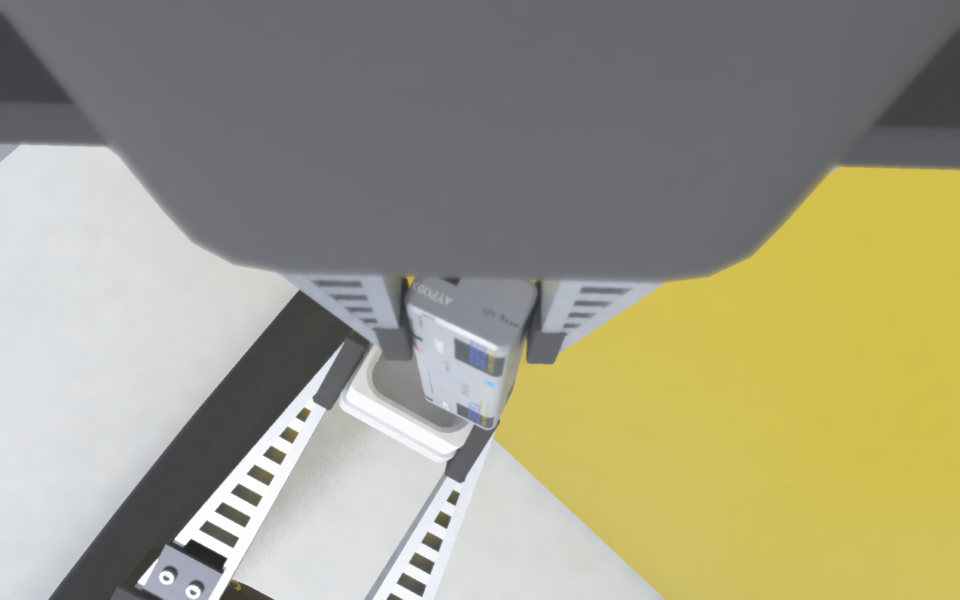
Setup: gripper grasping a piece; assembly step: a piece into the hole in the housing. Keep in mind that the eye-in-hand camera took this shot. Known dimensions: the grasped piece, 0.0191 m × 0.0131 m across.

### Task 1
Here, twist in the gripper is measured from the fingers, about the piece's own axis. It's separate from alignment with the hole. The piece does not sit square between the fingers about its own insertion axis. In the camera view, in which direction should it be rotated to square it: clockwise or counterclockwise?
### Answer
Counterclockwise

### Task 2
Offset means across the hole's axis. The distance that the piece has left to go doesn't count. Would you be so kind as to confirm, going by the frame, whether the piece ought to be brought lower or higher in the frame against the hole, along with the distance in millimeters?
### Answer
Higher, 5 mm

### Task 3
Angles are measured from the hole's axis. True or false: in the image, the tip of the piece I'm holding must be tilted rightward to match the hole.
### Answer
False

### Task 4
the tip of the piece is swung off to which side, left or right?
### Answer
right

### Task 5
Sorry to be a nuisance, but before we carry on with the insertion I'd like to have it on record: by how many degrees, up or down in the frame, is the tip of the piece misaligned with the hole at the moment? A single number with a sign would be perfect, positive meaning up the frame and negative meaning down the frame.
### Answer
-3°

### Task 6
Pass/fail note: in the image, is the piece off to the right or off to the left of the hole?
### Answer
Off to the right

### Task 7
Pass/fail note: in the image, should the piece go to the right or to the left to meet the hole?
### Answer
To the left

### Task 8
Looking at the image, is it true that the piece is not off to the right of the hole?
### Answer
No
